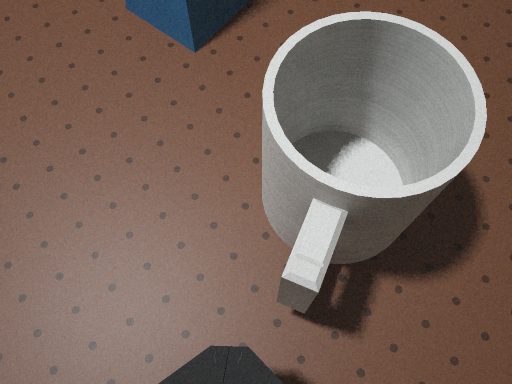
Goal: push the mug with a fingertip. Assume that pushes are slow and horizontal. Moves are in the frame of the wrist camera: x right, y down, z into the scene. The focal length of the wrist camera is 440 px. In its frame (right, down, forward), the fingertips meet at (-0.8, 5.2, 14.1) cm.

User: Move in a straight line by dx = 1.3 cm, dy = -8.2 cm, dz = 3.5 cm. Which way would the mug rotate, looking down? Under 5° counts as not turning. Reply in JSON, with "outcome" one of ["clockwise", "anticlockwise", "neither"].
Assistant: {"outcome": "clockwise"}

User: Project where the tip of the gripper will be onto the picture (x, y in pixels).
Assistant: (267, 117)

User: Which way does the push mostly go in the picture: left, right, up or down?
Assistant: up

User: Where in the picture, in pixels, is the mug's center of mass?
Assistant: (342, 172)

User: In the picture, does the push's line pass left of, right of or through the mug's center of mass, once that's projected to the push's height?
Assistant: Left of it

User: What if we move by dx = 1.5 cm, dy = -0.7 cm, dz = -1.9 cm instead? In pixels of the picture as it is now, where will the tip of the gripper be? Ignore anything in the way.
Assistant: (278, 355)

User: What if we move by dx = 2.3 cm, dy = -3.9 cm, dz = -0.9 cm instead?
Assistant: (303, 234)
